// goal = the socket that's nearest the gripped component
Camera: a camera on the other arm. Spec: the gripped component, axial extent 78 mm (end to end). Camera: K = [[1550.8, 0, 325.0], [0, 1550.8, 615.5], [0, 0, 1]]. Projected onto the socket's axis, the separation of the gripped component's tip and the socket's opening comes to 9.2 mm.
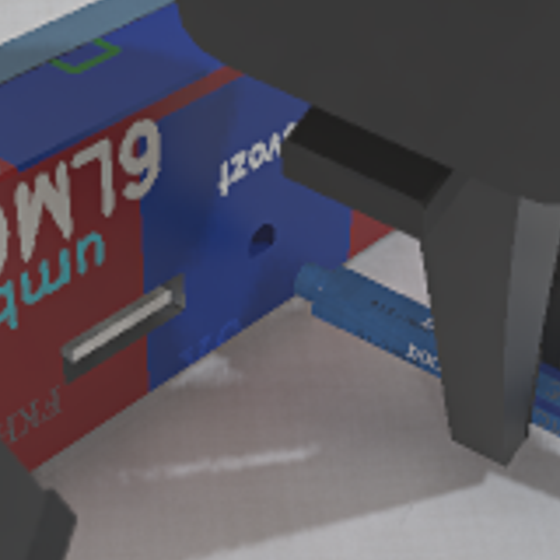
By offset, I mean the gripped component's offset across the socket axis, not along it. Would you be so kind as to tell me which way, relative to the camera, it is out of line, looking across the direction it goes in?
Away from the camera

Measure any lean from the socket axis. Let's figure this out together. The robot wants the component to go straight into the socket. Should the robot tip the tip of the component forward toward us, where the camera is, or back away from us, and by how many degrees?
Back away from us, 10 degrees.

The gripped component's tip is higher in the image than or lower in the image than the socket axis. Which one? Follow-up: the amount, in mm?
2 mm lower

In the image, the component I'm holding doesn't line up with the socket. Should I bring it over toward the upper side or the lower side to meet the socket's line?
upper

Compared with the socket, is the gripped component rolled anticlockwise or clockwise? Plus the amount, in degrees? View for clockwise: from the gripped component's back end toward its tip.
Can't tell exactly from this view: probably between 16° clockwise and 24° anticlockwise. A closer look or another angle would help.
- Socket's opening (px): (262, 242)
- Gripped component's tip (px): (303, 278)
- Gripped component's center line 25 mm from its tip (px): (419, 335)
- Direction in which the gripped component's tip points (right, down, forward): [-0.85, -0.47, 0.25]
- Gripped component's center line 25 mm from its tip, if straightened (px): (410, 334)
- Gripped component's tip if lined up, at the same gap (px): (300, 261)
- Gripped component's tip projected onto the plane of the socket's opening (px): (265, 258)
